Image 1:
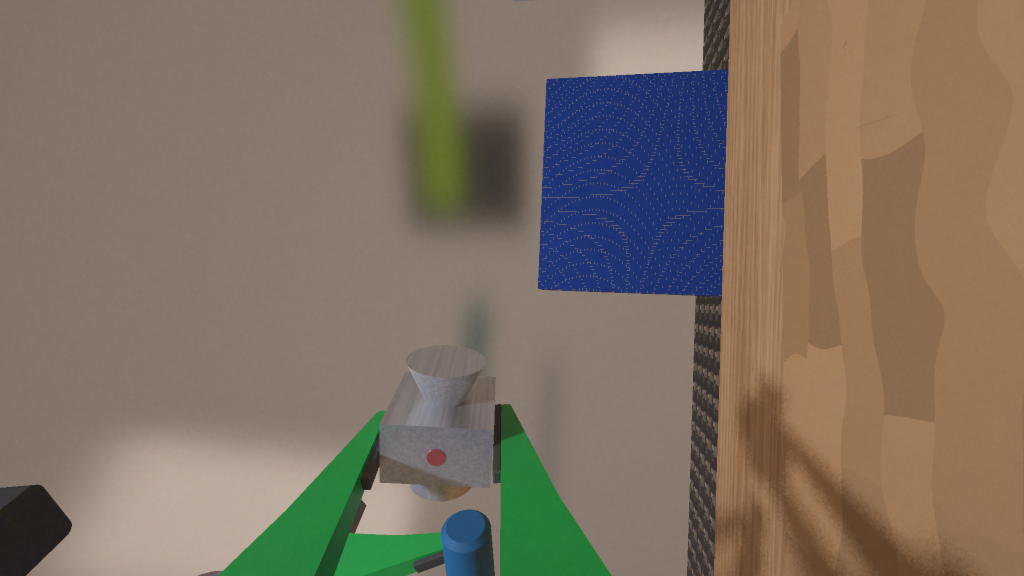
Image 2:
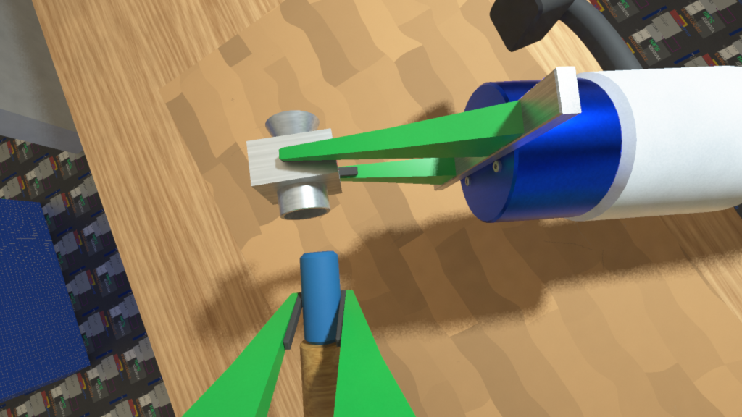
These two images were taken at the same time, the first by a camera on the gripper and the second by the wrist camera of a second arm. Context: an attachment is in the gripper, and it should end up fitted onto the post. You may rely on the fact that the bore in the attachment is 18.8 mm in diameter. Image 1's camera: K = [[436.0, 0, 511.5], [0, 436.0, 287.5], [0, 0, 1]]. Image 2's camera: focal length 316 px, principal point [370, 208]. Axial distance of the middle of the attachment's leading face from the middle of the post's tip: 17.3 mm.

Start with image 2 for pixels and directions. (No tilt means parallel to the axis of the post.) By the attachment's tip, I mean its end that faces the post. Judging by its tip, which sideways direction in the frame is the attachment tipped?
Right
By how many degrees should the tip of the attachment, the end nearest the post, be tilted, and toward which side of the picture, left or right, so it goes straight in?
5° to the left
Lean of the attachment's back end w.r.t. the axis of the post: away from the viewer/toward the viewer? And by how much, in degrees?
8° away
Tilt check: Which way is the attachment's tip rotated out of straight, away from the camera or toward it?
The tip is rotated 8° toward the camera.
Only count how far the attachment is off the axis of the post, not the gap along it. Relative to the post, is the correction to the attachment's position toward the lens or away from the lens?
Away from the lens
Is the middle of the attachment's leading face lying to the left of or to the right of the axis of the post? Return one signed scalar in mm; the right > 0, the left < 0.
-5
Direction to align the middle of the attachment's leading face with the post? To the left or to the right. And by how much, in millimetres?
5 mm right
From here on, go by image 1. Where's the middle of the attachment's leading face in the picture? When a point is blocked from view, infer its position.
[441, 478]
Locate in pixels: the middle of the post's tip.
[465, 525]
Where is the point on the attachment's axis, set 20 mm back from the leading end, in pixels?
[443, 426]
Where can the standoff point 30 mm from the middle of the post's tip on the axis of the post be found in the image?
[457, 455]
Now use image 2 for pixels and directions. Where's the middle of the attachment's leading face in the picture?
[305, 214]
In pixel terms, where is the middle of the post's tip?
[318, 252]
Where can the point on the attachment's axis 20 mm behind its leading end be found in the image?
[299, 171]
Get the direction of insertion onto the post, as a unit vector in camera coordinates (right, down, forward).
[0.08, 0.99, -0.09]
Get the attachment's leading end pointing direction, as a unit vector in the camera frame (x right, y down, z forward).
[0.18, 0.96, -0.21]
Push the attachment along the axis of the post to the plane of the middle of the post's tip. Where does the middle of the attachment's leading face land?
[308, 253]
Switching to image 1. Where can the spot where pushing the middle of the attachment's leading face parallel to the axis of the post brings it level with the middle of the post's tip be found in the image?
[446, 517]
